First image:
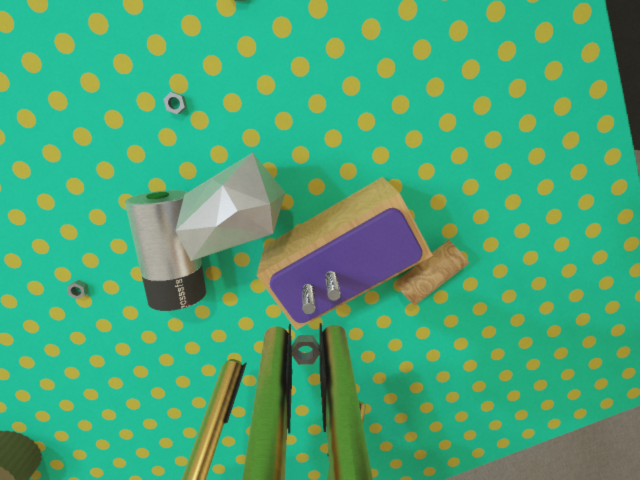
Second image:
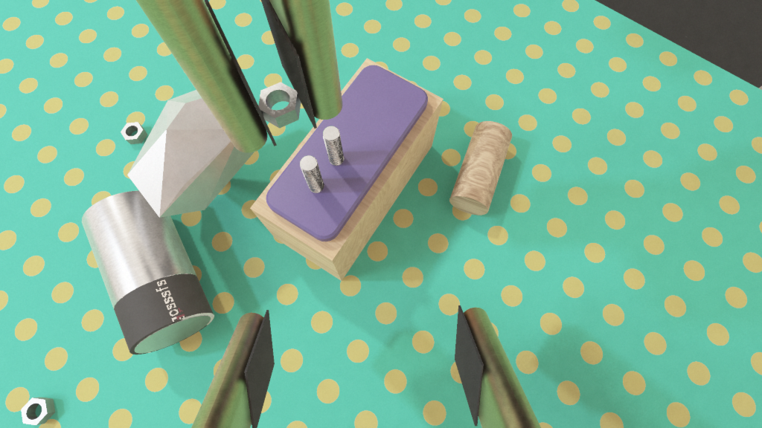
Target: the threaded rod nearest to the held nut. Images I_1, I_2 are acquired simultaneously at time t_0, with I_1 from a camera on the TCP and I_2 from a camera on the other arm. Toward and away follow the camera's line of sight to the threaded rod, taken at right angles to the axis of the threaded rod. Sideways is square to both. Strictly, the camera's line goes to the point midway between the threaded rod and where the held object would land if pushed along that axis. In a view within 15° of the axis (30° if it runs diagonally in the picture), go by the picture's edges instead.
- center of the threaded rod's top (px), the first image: (308, 308)
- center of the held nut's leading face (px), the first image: (305, 345)
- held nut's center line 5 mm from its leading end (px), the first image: (305, 353)
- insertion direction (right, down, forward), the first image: [-0.04, -0.34, 0.94]
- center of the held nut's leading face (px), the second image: (282, 111)
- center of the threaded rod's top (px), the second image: (308, 162)
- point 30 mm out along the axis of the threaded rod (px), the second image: (291, 114)
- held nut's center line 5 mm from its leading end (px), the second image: (277, 100)
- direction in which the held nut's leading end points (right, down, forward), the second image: [0.02, 0.36, 0.93]
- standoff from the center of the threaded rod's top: 30.7 mm
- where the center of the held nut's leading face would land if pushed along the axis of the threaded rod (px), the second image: (301, 160)
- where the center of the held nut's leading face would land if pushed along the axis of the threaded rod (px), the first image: (305, 305)
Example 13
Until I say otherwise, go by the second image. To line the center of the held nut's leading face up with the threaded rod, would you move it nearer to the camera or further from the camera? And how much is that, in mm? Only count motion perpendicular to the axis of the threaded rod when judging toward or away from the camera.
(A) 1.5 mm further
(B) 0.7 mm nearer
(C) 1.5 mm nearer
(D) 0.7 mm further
C
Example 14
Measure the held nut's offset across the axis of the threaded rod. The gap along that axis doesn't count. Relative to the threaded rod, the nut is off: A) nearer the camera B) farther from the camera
B
